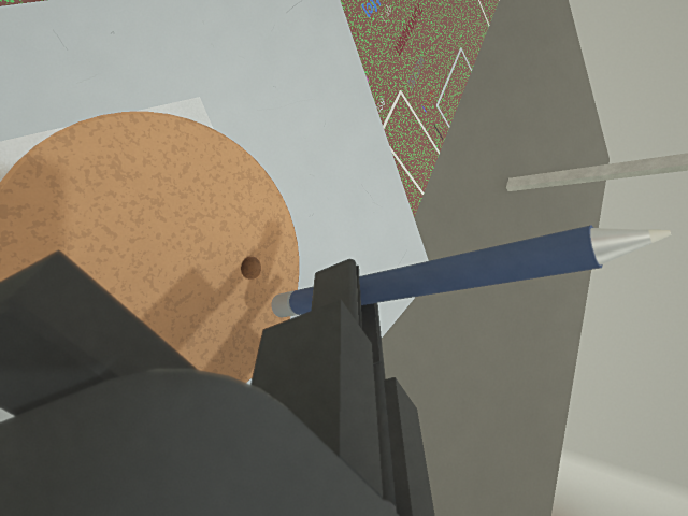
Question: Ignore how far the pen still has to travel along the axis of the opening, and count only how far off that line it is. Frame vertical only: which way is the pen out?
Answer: Toward the bottom
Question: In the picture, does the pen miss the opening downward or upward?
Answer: It misses downward in the picture.
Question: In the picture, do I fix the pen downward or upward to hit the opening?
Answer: Fix it upward in the picture.
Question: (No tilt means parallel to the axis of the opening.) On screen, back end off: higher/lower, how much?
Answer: Higher, 12°
